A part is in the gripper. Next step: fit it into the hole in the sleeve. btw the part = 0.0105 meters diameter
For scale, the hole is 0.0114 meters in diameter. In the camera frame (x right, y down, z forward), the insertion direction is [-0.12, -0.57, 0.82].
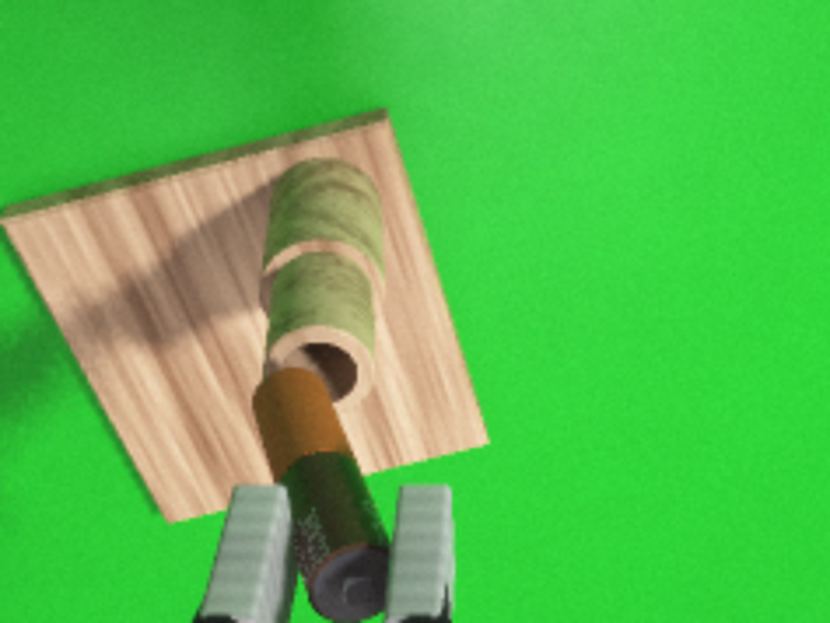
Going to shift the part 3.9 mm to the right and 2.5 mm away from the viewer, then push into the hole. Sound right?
No. Swing the part's rear end 11.4° to the left and 9.3° away from the viewer, pivoting on its tip. Then make that move, and guide it straight in.
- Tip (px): (289, 399)
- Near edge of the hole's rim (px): (321, 342)
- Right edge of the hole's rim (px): (357, 376)
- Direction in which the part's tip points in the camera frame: [-0.33, -0.43, 0.84]

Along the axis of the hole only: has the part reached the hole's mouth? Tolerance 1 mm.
No
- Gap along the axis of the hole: 10.2 mm
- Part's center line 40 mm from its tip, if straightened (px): (273, 612)
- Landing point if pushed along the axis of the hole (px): (292, 358)
